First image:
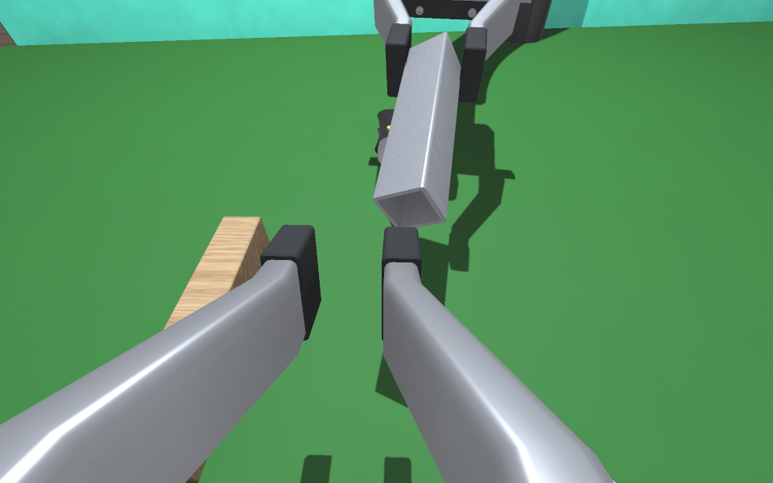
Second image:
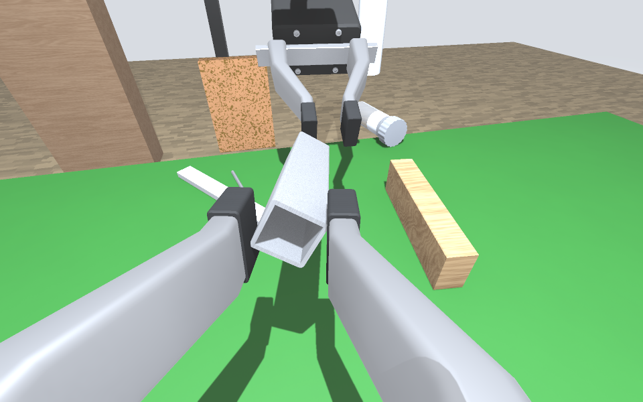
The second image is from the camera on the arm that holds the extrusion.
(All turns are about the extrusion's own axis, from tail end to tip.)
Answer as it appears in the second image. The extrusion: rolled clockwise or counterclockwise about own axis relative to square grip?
clockwise

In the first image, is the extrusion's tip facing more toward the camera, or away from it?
toward
